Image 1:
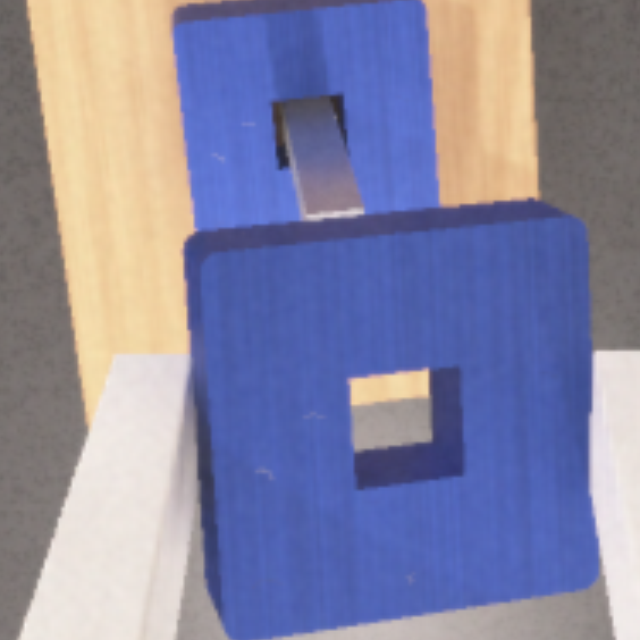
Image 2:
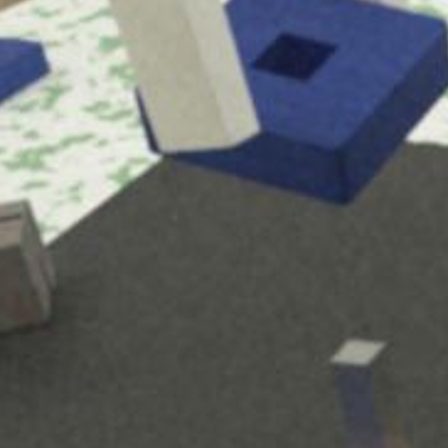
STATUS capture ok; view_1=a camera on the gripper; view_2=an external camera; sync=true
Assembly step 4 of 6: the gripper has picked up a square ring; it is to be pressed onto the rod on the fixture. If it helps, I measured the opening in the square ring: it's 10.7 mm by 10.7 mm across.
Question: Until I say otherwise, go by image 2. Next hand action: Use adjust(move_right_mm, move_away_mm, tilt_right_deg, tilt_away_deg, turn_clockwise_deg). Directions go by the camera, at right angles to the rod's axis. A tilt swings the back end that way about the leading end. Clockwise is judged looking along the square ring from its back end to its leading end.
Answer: adjust(-0.6, 0.1, -3, 13, -3)
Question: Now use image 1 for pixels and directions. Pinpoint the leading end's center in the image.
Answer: [378, 396]
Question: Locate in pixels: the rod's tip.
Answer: [338, 238]
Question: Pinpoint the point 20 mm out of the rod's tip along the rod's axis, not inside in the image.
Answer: [355, 302]
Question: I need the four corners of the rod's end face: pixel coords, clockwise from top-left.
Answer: [307, 214], [364, 208], [369, 261], [312, 268]
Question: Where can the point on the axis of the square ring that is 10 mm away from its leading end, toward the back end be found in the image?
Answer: [405, 424]
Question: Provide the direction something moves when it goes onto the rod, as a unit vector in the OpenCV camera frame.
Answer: [-0.11, -0.31, 0.95]
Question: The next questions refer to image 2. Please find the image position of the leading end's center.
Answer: [304, 115]
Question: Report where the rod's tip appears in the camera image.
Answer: [357, 352]
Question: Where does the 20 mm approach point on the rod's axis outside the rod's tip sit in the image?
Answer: [333, 250]
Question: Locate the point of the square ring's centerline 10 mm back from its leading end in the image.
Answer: [295, 62]
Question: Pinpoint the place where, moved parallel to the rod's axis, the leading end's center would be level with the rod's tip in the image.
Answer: [360, 352]
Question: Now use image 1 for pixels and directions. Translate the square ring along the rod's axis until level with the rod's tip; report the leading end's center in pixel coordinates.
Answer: [336, 234]
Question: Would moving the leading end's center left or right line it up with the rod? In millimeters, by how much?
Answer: 0 mm
